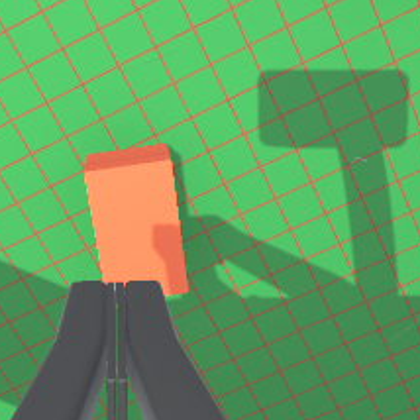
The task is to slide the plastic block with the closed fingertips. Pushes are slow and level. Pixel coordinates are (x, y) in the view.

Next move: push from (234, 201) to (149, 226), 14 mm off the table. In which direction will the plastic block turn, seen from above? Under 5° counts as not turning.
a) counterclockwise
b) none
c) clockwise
b
